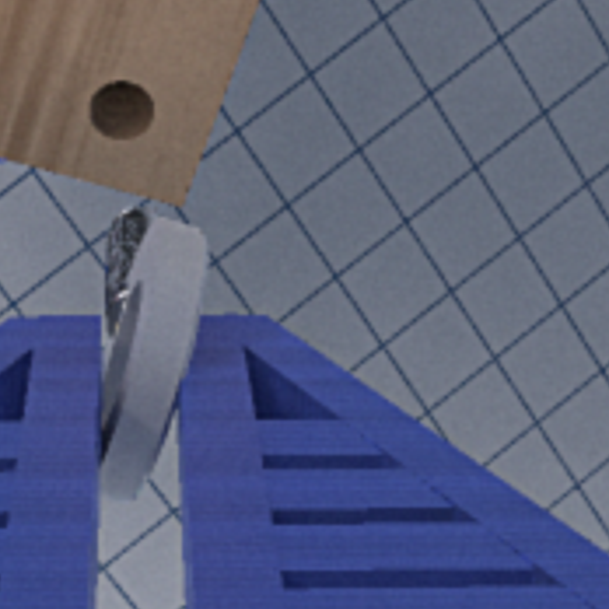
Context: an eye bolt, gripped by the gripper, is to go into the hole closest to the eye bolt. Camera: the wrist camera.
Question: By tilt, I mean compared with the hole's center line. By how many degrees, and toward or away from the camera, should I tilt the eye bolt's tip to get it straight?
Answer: 10 degrees, toward the camera.

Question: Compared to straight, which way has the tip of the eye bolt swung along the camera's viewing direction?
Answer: Away from the camera

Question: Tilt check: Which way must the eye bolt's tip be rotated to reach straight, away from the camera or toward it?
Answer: The tip must be rotated 10° toward the camera.

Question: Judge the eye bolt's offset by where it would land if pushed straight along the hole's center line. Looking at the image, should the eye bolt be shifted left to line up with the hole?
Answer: Yes

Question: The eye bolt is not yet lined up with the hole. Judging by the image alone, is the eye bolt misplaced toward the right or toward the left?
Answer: Toward the right

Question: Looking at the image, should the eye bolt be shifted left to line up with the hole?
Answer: Yes

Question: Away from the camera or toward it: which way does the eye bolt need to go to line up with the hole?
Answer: away

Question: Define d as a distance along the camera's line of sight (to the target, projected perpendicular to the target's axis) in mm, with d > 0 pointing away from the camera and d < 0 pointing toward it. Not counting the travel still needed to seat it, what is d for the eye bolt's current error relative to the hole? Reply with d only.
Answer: -1.1
